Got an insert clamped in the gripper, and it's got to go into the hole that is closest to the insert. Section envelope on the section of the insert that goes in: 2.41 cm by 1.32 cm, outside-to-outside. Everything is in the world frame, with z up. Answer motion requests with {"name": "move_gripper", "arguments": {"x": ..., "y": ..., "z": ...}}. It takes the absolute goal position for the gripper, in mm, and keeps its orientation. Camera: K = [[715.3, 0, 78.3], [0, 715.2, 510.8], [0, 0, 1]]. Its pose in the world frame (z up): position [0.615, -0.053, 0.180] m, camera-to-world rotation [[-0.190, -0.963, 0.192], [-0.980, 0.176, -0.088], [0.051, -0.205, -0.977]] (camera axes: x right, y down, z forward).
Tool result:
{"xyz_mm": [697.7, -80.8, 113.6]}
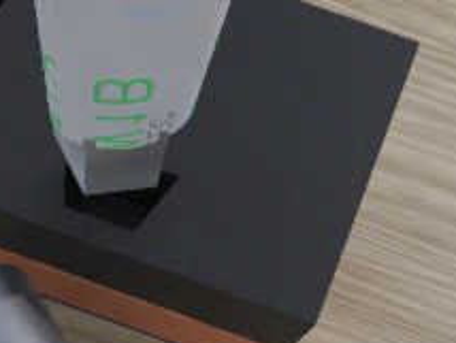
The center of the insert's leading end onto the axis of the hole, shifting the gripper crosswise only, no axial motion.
{"name": "move_gripper", "arguments": {"x": 695.2, "y": -79.3, "z": 113.1}}
